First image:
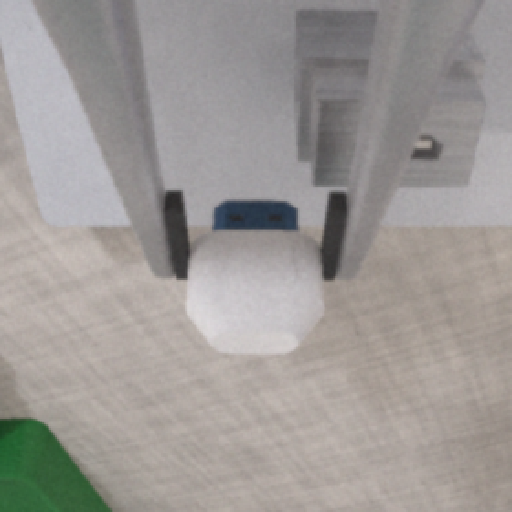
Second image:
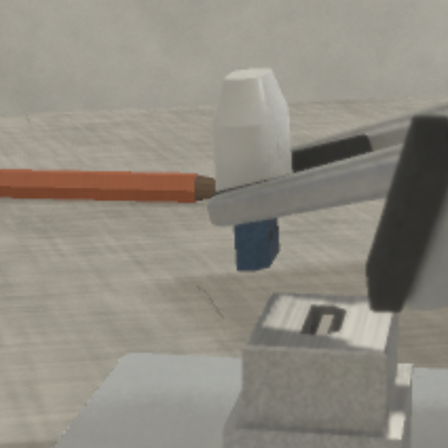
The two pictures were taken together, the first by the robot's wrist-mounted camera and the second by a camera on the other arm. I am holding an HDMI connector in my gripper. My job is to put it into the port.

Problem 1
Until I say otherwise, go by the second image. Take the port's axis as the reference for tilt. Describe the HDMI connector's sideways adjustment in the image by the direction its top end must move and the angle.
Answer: Right, 4°
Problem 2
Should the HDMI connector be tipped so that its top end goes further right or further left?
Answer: right
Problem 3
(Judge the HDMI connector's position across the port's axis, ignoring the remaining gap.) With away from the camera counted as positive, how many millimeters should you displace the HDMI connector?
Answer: -24.1 mm
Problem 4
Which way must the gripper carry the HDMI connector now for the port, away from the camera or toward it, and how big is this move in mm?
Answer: Toward the camera, 24.1 mm.
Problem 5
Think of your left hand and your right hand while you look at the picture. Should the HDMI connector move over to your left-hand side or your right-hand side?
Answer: It should move over to the right-hand side.
